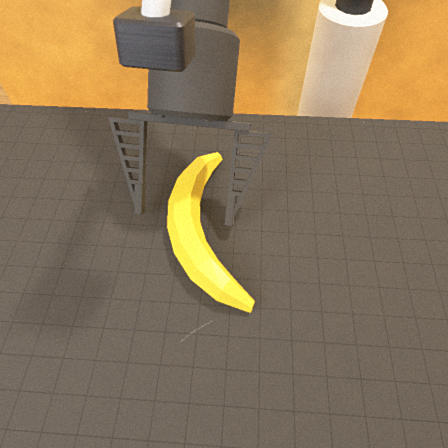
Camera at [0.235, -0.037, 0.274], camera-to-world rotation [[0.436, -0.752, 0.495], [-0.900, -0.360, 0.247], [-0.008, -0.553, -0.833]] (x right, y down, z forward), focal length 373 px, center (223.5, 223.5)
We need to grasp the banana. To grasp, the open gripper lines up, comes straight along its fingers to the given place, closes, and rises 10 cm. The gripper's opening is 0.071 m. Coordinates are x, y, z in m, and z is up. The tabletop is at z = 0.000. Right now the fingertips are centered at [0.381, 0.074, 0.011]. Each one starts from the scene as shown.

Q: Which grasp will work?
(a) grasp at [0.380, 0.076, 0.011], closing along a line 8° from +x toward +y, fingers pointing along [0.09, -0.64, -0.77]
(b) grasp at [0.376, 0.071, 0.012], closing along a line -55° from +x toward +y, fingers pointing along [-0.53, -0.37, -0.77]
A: (b)
